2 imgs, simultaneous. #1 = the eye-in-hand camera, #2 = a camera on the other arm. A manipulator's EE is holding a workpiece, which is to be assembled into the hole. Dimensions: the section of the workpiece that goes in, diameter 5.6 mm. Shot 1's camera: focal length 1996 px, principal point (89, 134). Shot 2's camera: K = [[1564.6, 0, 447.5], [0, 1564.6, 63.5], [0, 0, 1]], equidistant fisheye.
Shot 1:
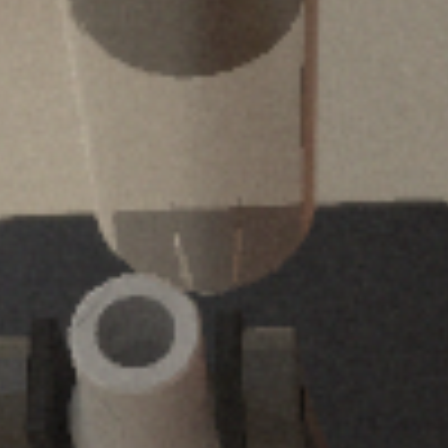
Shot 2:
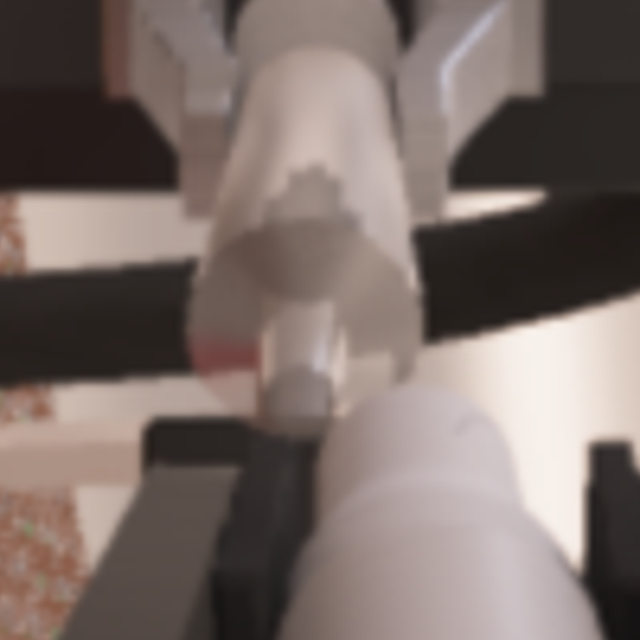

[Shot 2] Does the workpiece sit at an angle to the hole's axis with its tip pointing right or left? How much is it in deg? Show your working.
Tip at (301, 398)
50 mm back along its center line: (312, 186)
If it were straight, that would be at (312, 186)
The difference has a component of 0.0 px left
At about 10.8 px/mm, that's 0.0 / 10.8 = 0.0 mm
Its tail end leans asin(0.0 / 50) = 0° that way
Answer: 0°
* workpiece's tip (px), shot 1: (210, 270)
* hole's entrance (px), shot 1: (135, 331)
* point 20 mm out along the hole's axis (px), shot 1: (117, 212)
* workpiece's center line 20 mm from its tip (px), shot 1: (200, 136)
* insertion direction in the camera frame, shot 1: [0.09, 0.53, 0.84]
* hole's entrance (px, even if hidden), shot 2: (415, 473)
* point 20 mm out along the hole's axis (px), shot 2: (401, 345)
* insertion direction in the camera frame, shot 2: [0.07, 0.19, -0.98]
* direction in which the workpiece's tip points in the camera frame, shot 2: [0.07, 0.19, -0.98]
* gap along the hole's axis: 9.9 mm
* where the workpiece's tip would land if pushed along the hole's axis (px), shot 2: (297, 467)
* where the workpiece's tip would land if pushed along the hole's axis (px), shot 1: (214, 326)
